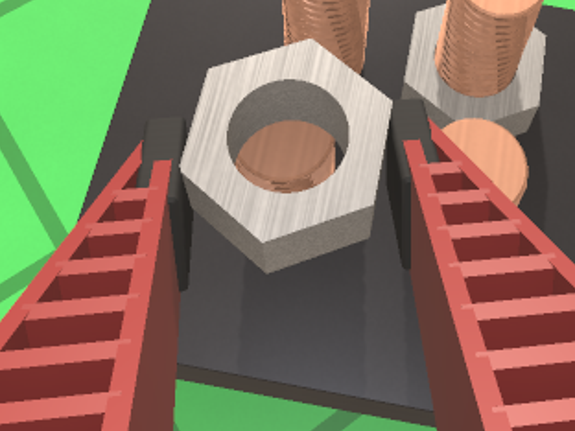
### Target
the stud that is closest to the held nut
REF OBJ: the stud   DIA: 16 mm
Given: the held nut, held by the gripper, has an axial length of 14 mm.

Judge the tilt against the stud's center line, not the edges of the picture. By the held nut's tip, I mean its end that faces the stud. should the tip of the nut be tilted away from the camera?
yes

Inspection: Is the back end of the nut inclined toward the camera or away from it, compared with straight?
The back end is inclined 2.2° away from the camera.

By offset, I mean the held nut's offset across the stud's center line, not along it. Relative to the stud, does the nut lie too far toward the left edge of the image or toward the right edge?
It lies too far toward the right edge.

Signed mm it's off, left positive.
-1 mm

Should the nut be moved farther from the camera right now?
Yes

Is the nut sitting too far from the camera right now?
No
